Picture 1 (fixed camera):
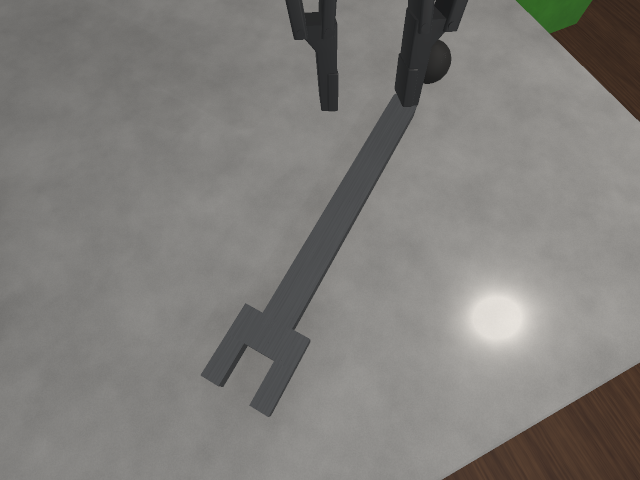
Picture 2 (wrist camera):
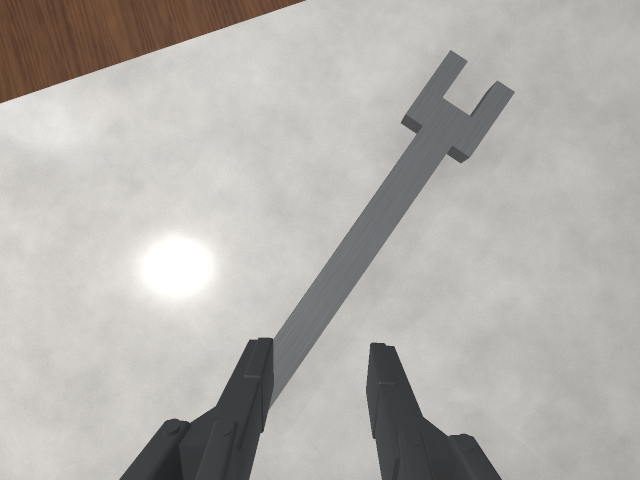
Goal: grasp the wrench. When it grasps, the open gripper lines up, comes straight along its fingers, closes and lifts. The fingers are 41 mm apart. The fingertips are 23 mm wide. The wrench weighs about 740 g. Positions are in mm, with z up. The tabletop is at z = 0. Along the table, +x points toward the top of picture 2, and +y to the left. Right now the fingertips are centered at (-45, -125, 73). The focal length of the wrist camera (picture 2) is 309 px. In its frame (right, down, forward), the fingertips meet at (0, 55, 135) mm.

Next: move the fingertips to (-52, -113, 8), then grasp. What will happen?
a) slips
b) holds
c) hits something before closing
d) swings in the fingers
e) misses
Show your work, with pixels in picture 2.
Open fingertips: (270, 337) and (334, 340)
Their height above the table: 8 mm
Way in: a finger hits the wrench at (266, 363).
Answer: c

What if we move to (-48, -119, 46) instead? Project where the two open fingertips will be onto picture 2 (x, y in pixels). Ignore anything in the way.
(270, 349) and (348, 353)

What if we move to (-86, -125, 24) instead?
(287, 404) and (356, 408)

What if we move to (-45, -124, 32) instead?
(283, 338) and (355, 341)
